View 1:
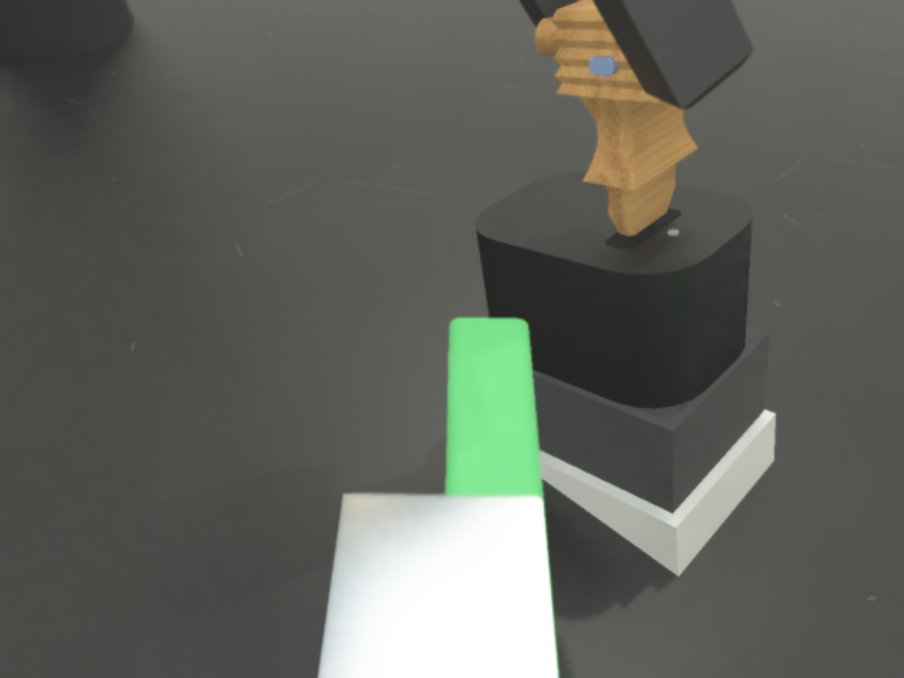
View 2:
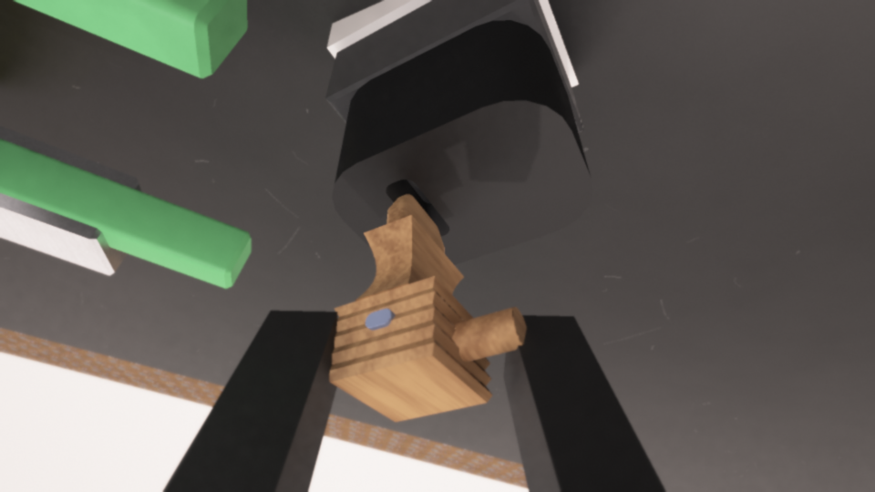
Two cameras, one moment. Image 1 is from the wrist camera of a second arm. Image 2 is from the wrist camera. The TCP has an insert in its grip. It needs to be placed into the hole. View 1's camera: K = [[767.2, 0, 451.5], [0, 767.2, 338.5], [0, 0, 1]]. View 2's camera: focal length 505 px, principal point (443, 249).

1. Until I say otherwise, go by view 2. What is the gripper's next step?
It's lined up and straight, so guide it straight in.

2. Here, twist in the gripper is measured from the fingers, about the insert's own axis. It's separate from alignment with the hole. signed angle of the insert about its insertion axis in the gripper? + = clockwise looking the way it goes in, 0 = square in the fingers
-30.5°
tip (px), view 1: (642, 221)
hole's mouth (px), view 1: (644, 227)
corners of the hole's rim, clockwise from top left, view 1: (599, 244), (655, 205), (686, 211), (631, 251)
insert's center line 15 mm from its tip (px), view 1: (641, 143)
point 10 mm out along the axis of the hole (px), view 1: (642, 177)
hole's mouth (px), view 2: (419, 211)
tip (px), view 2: (418, 214)
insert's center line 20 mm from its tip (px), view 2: (415, 293)
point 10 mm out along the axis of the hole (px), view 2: (417, 247)
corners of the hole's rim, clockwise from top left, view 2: (381, 187), (409, 175), (453, 232), (427, 241)
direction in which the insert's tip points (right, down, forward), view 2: [-0.01, -0.77, 0.64]
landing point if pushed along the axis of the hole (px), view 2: (418, 210)
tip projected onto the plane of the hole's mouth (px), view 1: (643, 228)

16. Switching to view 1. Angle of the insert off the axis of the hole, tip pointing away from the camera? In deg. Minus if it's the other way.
-0.1
